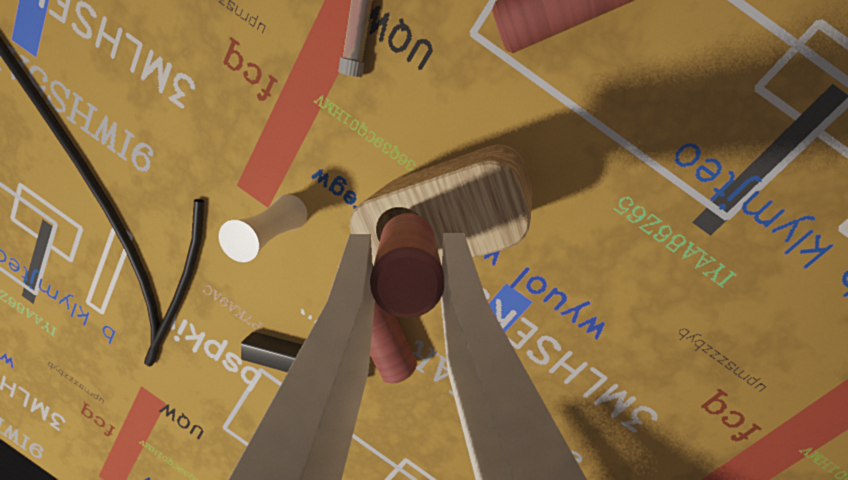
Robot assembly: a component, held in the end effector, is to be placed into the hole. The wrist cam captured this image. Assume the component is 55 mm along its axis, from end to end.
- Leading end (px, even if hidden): (407, 238)
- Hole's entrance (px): (401, 232)
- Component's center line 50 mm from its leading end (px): (407, 279)
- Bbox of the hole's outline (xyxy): [375, 206, 426, 256]
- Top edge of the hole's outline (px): (400, 206)
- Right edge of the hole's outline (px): (426, 234)
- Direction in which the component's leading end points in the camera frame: [-0.03, -0.22, 0.97]
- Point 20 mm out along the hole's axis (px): (384, 250)
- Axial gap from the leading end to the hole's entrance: 5.0 mm
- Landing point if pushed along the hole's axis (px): (411, 234)
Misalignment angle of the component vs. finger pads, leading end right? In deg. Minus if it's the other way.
0
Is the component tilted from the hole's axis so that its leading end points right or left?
Left
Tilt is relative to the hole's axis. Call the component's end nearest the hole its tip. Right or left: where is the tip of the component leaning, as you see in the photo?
left
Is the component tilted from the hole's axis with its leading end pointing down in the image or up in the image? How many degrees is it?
Down, 7 deg
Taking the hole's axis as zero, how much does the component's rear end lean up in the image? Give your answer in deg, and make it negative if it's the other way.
+7
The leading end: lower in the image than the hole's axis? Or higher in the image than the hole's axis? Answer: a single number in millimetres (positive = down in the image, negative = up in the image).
+0.4
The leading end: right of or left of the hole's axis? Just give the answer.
Right
